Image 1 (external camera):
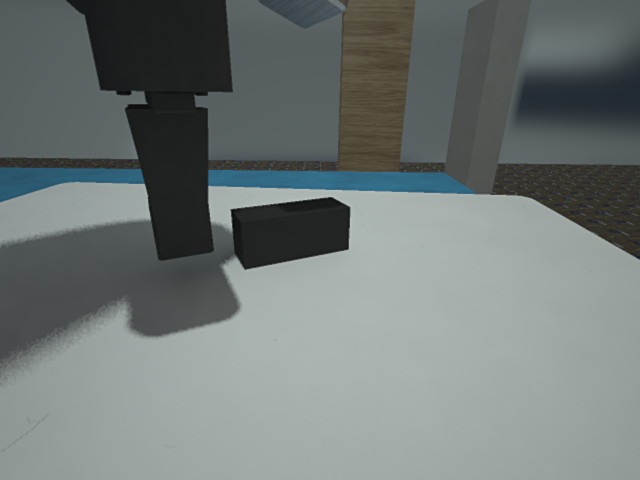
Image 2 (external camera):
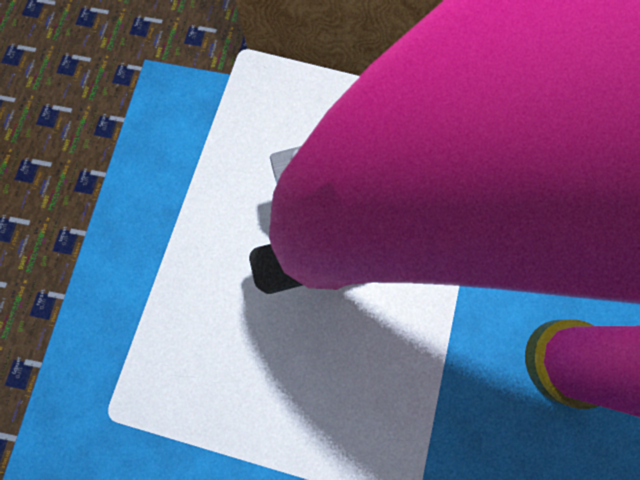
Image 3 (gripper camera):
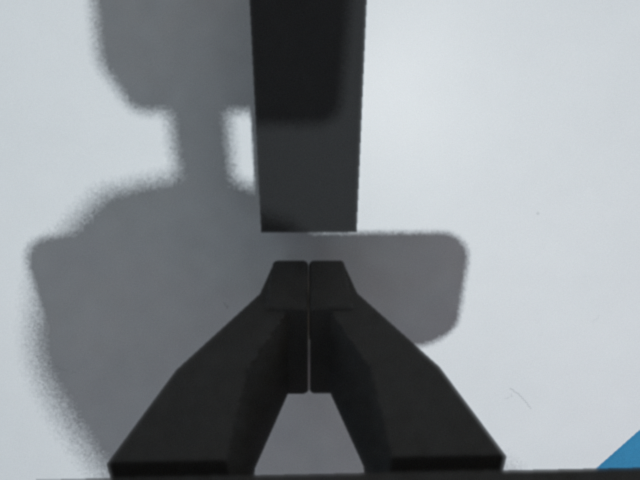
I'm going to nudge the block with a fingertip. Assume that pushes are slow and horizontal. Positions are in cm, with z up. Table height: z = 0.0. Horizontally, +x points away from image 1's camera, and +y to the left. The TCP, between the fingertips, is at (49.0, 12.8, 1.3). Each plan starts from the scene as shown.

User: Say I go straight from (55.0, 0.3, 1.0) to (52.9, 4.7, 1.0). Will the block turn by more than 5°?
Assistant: No.

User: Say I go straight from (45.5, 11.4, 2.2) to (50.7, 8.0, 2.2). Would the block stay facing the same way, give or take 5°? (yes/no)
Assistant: no

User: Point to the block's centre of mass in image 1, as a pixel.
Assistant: (291, 230)

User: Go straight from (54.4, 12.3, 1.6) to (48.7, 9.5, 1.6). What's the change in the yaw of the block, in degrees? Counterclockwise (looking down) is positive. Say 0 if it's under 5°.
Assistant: 52

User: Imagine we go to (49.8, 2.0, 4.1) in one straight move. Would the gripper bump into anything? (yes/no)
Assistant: yes

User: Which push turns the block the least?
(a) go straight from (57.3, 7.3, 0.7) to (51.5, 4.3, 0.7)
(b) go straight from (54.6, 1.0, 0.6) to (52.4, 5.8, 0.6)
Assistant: (b)

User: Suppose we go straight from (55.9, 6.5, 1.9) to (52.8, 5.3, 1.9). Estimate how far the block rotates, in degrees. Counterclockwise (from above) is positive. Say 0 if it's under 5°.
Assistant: -32

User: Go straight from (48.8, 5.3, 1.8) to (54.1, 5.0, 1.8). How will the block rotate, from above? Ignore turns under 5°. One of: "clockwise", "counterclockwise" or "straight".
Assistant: counterclockwise

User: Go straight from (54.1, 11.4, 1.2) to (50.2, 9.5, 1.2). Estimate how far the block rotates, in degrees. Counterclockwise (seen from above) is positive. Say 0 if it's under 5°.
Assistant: 42

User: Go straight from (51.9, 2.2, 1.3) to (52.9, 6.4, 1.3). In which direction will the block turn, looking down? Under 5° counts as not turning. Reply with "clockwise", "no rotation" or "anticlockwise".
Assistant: anticlockwise

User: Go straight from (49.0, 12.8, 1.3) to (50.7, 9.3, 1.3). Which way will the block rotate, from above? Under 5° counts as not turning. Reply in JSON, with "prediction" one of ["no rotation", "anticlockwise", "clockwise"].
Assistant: {"prediction": "no rotation"}

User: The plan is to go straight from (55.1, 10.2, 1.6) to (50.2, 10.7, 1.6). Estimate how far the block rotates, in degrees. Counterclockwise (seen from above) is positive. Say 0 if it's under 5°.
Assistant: 31

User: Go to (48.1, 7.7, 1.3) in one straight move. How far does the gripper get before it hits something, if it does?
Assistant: About 1.9 cm

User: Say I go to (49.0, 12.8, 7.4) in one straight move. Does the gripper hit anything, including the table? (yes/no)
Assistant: no

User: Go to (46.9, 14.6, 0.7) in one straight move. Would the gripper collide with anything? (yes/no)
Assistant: no
